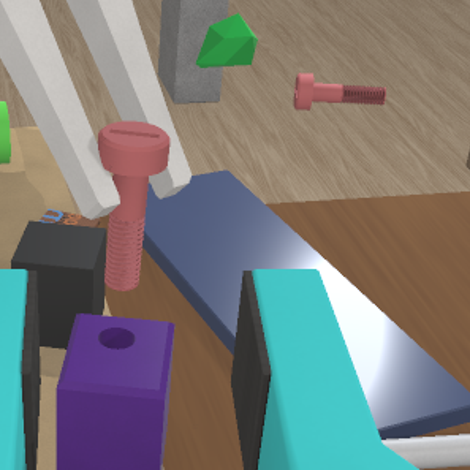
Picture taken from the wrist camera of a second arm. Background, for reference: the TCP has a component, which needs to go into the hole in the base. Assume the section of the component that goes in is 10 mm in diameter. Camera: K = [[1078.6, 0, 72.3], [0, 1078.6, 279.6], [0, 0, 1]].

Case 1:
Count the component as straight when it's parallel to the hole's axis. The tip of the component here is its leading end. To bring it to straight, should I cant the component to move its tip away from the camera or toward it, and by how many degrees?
Tip away from the camera, 2°
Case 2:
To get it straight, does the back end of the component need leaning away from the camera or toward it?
Toward the camera
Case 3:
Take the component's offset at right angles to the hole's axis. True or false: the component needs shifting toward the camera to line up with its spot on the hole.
False
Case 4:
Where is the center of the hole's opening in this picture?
[116, 338]
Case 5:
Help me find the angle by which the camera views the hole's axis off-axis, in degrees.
54 degrees
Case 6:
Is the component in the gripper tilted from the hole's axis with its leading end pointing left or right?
left
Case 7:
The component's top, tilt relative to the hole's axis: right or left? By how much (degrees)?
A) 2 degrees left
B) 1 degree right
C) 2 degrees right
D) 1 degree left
C
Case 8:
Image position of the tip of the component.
[121, 282]
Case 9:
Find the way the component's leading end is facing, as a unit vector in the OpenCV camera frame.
[-0.05, 0.86, 0.51]
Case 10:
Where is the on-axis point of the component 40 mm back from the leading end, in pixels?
[132, 153]
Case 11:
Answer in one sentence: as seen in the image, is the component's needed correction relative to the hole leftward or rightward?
Its needed correction is leftward.
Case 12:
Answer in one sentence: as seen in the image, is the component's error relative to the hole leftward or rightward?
Its error is rightward.
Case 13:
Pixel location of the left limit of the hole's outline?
[98, 337]
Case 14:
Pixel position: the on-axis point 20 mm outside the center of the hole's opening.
[118, 281]
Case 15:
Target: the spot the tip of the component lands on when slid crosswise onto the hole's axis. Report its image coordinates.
[119, 275]
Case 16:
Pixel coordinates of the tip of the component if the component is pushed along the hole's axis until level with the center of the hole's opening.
[118, 345]
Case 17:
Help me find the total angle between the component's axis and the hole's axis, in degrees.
3 degrees
